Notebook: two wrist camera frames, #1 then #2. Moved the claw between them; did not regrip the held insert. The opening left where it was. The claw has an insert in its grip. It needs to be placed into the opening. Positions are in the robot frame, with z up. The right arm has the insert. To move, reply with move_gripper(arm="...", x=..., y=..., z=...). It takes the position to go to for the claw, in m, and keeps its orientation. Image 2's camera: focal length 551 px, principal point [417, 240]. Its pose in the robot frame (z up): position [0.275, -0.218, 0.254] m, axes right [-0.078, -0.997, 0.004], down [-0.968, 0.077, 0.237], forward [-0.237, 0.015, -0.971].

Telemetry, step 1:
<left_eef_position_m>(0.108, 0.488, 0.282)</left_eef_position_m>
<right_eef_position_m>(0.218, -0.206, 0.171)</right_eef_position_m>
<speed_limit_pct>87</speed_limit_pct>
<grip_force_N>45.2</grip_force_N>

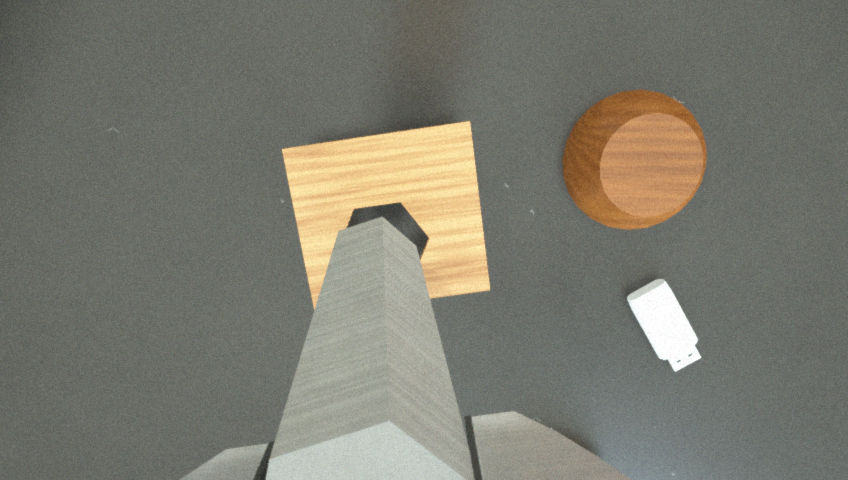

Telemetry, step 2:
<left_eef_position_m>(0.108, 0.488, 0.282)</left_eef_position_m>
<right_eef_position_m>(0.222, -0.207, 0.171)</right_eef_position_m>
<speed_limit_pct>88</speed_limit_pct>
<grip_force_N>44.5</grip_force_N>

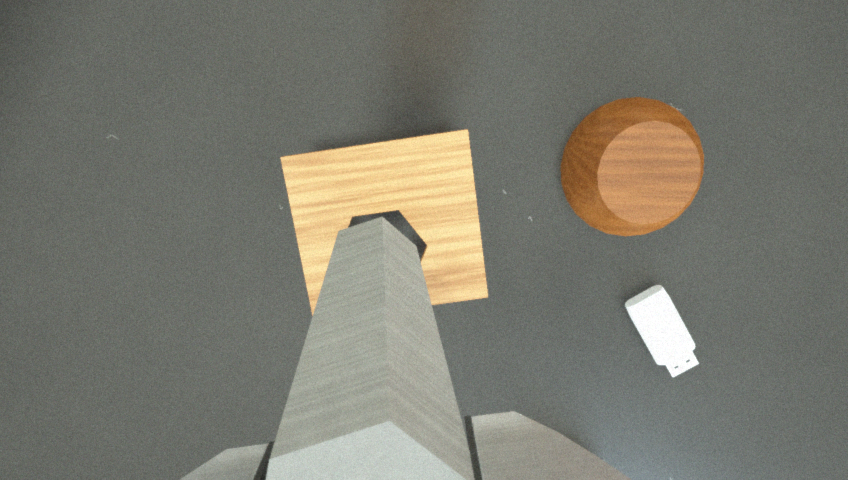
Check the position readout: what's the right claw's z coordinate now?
0.171 m

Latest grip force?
44.5 N

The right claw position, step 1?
(0.218, -0.206, 0.171)
